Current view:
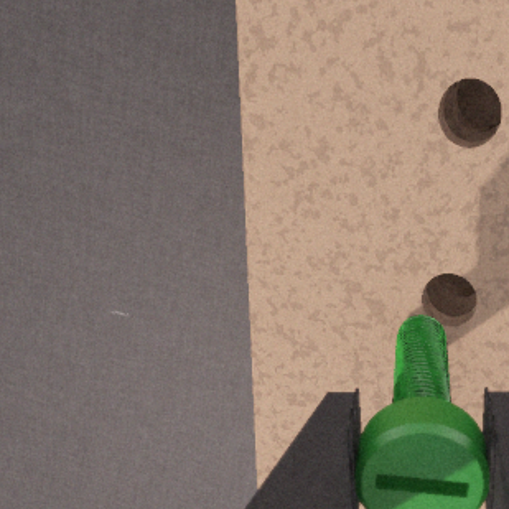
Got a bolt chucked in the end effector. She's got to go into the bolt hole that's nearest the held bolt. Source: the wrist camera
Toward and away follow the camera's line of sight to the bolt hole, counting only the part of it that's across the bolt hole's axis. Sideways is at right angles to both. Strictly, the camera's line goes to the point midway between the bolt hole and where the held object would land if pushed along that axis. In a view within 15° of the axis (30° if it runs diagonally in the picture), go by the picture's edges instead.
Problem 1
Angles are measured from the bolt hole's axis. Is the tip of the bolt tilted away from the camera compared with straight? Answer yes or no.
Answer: yes

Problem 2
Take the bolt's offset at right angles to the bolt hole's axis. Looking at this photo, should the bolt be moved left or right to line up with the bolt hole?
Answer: It should be moved right.

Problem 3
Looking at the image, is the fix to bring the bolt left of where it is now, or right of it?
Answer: The fix is to bring it right.

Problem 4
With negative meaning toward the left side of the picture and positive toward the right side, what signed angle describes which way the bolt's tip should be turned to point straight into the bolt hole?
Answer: +10°

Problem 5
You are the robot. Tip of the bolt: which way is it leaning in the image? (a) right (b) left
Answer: b

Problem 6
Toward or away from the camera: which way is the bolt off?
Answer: Away from the camera

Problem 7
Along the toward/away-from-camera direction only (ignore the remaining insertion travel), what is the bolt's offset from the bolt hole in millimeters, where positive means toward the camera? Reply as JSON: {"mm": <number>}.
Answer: {"mm": -11}
